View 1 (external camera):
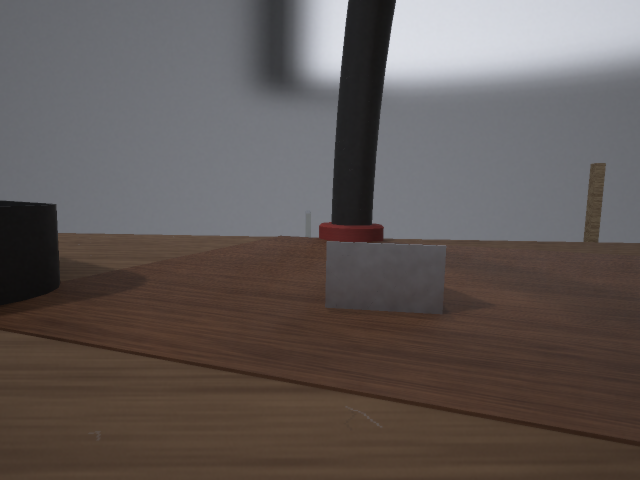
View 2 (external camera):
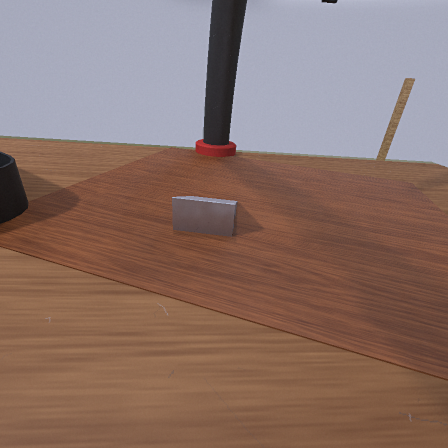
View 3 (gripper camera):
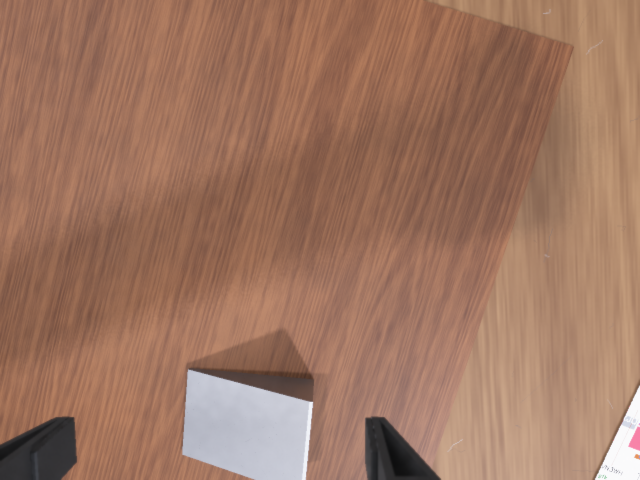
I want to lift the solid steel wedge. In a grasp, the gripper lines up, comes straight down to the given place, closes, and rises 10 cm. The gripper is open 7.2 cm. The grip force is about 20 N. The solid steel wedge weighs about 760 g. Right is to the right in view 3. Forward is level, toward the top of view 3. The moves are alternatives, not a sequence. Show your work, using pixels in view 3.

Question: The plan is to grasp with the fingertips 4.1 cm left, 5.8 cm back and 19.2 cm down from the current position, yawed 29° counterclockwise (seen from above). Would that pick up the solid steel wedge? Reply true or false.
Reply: Open fingertips: (176, 398) and (270, 347)
Their height above the table: 0.6 cm
Way in: clear.
The fingers overlap it by 0.9 cm from their tips.
They meet a corner or a slope.
That's too steep for friction to hold.
Answer: false

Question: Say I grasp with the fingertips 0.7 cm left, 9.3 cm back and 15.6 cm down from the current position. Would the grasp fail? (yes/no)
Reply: Open fingertips: (207, 452) and (329, 453)
Their height above the table: 4.1 cm
Way in: clear.
Between the pads: nothing. They close 0.7 cm short of it.
Answer: yes
